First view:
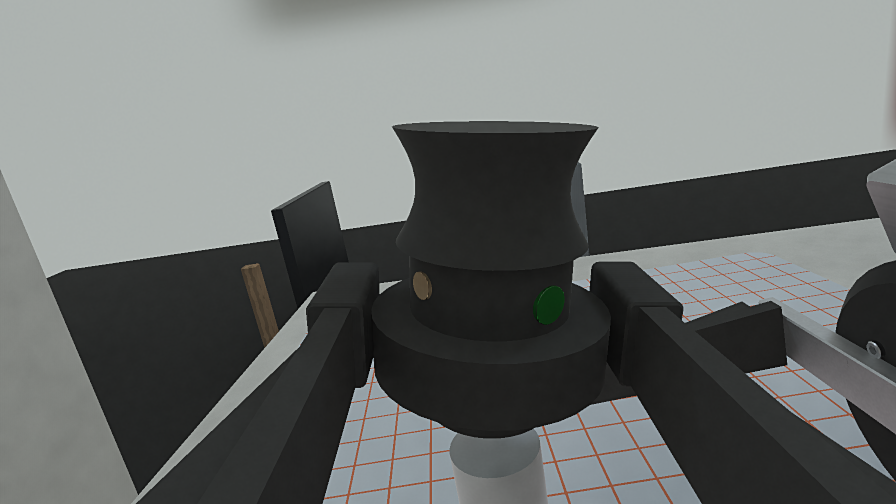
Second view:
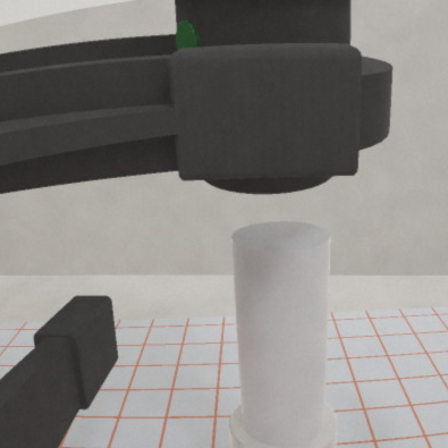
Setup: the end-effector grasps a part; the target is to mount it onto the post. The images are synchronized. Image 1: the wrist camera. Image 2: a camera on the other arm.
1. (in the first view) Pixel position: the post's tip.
(494, 444)

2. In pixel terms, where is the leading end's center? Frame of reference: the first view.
(486, 399)

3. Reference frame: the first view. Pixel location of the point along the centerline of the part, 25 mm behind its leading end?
(489, 298)

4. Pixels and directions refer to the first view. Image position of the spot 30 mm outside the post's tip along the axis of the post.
(476, 335)

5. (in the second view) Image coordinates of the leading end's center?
(268, 170)

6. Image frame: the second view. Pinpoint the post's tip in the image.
(280, 234)

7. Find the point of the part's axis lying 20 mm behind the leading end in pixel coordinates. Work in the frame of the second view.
(265, 78)

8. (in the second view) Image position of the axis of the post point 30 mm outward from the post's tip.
(278, 99)

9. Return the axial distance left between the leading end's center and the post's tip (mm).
15 mm

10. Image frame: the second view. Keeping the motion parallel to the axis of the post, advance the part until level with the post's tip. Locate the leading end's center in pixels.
(269, 235)

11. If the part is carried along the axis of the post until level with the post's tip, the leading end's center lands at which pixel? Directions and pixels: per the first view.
(495, 451)

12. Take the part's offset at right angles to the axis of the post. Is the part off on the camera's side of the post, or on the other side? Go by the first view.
the camera's side

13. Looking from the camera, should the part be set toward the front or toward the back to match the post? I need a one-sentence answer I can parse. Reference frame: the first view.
It should be set toward the back.

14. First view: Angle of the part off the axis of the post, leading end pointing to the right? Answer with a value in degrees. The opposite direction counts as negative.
-9

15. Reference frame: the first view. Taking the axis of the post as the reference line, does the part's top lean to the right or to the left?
right

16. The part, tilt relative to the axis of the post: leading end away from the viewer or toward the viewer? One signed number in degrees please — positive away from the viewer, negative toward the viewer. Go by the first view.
0
